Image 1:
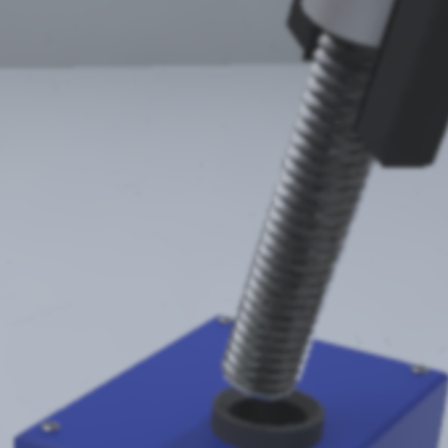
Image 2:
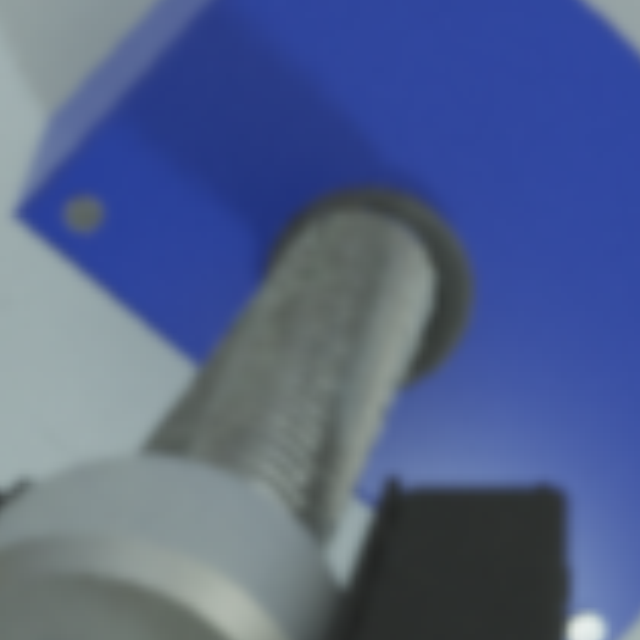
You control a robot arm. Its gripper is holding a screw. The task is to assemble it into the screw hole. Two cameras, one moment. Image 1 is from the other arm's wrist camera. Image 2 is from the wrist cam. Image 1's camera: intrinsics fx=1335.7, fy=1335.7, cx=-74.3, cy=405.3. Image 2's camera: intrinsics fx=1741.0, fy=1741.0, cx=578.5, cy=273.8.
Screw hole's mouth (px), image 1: (268, 404)
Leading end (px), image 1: (258, 375)
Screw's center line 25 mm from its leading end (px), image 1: (290, 276)
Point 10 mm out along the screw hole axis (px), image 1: (273, 361)
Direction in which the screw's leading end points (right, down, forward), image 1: [-0.09, 0.75, 0.66]
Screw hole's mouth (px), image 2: (373, 296)
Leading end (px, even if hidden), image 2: (360, 279)
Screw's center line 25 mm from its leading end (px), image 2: (316, 357)
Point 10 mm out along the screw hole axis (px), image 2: (385, 317)
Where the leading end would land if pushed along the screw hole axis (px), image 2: (352, 265)
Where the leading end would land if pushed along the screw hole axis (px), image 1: (254, 410)
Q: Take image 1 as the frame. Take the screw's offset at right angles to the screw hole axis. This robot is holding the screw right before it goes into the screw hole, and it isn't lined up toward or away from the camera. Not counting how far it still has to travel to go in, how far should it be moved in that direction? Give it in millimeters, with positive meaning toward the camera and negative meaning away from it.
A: -3 mm
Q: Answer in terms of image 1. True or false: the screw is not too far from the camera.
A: True
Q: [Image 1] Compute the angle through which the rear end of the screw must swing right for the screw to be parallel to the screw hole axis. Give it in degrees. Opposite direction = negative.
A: -9
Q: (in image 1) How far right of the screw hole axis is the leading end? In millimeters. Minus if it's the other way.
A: -3
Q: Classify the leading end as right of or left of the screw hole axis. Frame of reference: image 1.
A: Left
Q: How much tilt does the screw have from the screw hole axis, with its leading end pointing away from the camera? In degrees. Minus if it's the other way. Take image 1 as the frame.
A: 14
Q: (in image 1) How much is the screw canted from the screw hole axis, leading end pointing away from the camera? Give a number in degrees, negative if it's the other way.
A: 14
